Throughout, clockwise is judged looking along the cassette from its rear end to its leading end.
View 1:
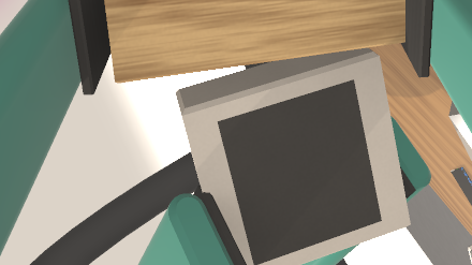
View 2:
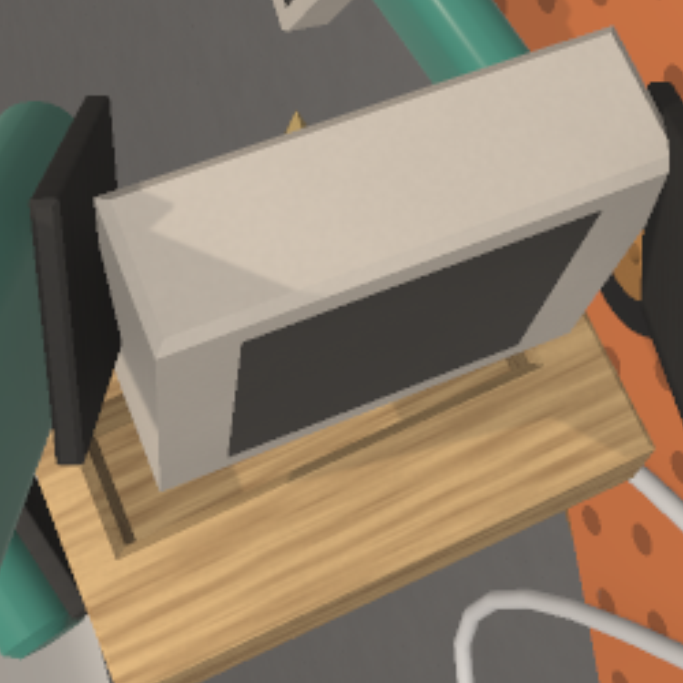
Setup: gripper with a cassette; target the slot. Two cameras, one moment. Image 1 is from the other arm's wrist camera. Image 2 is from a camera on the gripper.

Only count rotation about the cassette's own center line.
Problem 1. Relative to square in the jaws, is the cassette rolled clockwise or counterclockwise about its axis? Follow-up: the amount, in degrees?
22 degrees counterclockwise
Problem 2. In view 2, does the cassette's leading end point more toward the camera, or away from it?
Away
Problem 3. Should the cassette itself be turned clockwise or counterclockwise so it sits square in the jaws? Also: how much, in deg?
22 degrees clockwise
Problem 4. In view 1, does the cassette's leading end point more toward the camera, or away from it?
Toward
